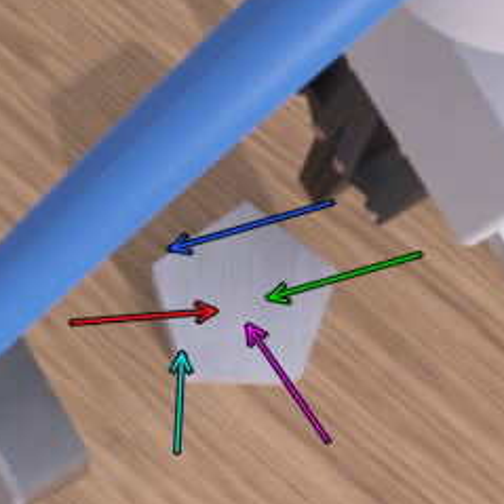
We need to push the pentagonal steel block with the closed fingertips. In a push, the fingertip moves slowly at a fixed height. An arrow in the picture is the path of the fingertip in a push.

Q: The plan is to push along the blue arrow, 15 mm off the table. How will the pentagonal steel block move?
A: It slides, and turns counterclockwise by about 40° (seen from above).
